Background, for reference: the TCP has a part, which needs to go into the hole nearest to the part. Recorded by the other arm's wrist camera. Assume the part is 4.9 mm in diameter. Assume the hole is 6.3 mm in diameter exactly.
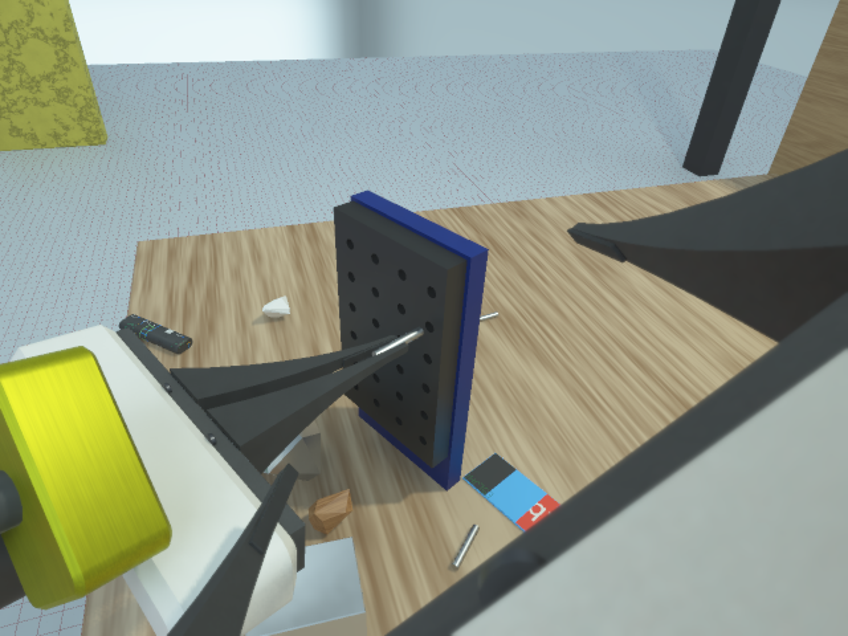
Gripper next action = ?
It's lined up and straight, so slide it straight in.
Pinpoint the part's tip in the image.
[420, 331]
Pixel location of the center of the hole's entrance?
[429, 327]
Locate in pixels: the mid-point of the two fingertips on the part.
[401, 342]
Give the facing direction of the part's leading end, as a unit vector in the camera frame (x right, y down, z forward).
[0.71, -0.38, 0.59]
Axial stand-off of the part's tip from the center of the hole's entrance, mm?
5.8 mm
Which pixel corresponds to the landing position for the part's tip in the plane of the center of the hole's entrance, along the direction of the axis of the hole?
[428, 326]
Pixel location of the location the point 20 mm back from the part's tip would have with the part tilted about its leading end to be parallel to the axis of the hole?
[390, 347]
